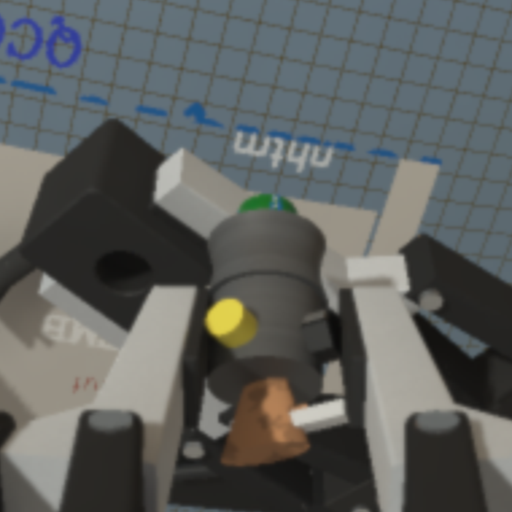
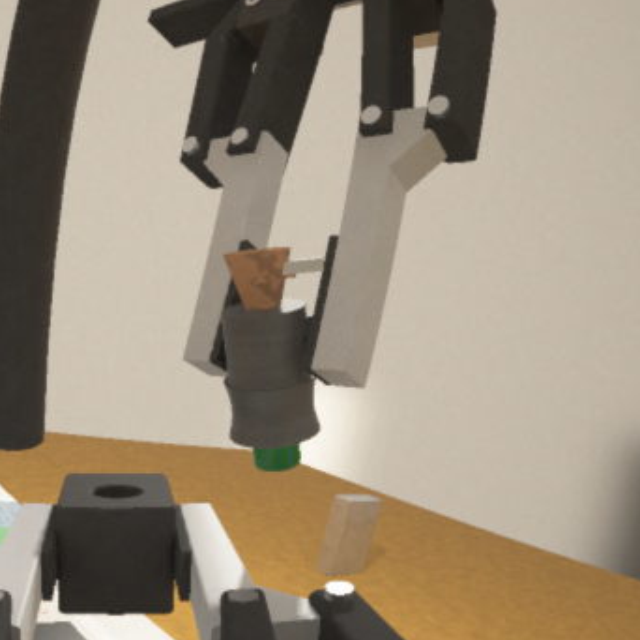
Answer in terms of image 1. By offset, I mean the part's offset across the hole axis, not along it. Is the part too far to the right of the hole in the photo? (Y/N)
Y

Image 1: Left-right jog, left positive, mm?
23.5 mm

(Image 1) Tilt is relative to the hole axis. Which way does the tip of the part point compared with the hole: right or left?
Left

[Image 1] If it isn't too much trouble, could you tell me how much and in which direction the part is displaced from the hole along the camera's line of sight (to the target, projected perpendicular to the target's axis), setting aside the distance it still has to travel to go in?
24.3 mm toward the camera

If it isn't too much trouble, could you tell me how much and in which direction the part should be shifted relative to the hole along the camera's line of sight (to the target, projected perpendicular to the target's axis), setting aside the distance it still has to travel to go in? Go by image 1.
24.3 mm away from the camera

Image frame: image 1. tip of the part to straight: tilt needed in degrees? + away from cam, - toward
+12°

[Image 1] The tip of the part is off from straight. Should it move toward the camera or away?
away
